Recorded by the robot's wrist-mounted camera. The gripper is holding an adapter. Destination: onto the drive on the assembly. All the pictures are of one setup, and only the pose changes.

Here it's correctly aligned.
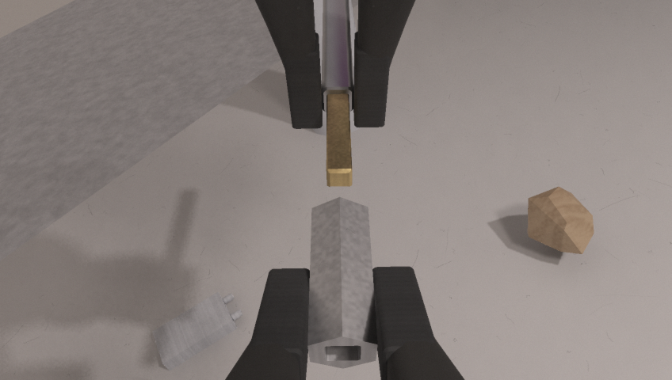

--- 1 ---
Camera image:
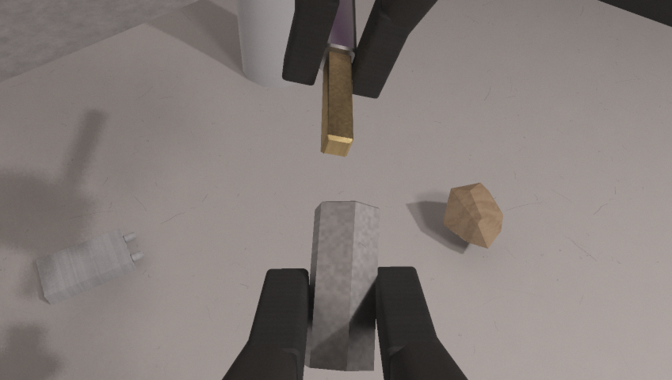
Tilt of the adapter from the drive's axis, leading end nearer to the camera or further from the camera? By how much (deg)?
nearer, 21 degrees
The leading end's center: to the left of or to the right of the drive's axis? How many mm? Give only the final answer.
right, 2.2 mm
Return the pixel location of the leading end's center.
[346, 208]

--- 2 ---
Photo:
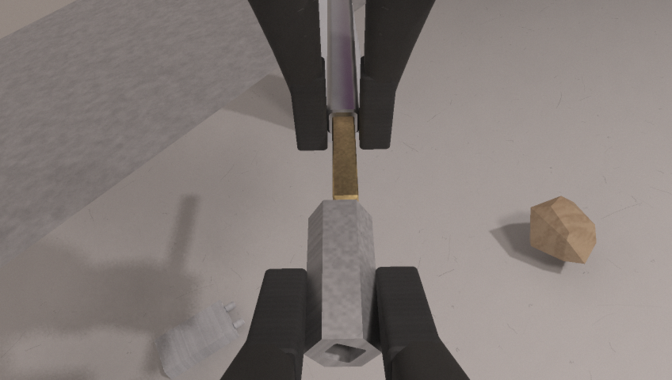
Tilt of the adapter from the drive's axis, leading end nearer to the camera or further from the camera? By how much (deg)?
0 degrees
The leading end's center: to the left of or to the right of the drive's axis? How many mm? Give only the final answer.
left, 1.4 mm
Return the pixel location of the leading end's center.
[340, 216]

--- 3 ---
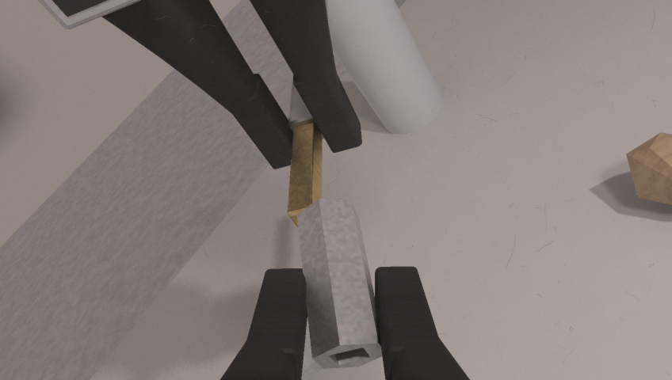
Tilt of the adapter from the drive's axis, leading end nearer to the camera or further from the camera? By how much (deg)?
nearer, 4 degrees
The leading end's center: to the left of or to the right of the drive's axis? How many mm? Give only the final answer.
right, 5.5 mm
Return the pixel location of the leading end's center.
[328, 214]

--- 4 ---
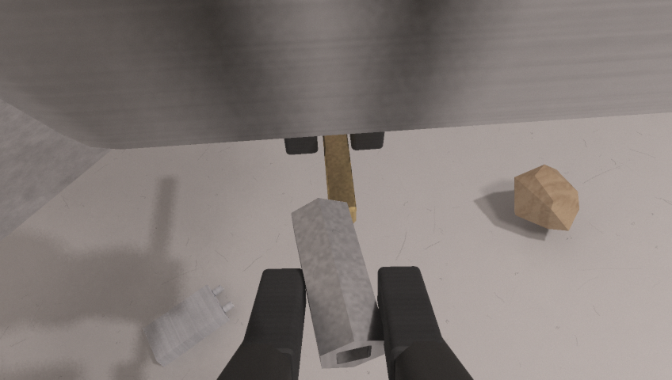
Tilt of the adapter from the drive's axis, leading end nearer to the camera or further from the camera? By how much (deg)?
0 degrees
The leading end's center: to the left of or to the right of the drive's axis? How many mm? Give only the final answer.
left, 5.4 mm
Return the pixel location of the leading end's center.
[319, 215]

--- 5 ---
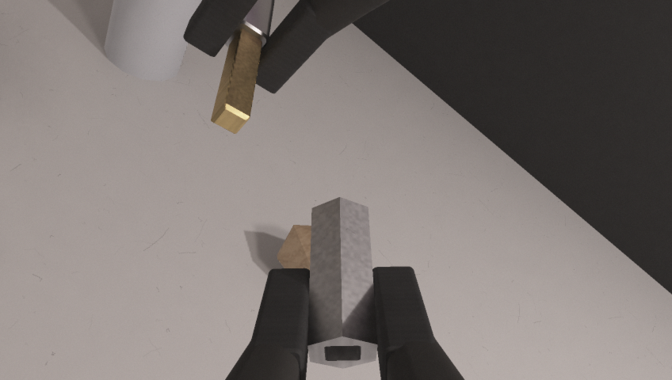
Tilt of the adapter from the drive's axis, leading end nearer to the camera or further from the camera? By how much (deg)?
0 degrees
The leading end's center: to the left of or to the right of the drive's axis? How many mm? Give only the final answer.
right, 26.0 mm
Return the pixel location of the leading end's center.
[340, 216]

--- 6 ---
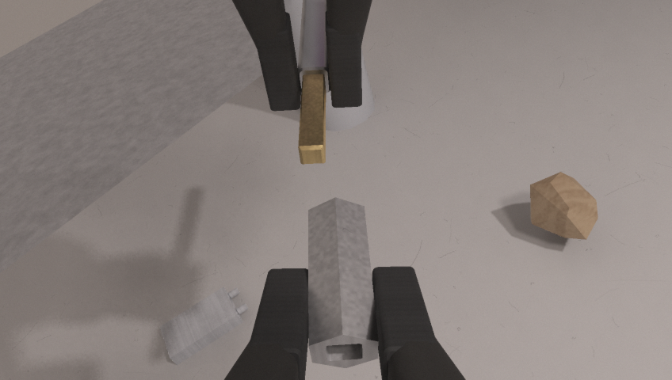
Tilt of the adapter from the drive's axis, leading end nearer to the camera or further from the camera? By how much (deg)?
further, 1 degree
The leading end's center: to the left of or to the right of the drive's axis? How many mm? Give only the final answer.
right, 6.2 mm
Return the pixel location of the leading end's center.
[337, 217]

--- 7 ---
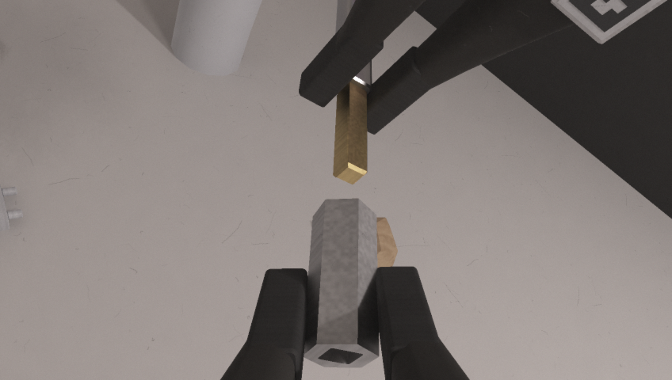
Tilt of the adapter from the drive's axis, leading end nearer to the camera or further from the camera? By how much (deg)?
0 degrees
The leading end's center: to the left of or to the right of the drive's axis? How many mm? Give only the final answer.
left, 1.1 mm
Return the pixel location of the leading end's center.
[344, 214]
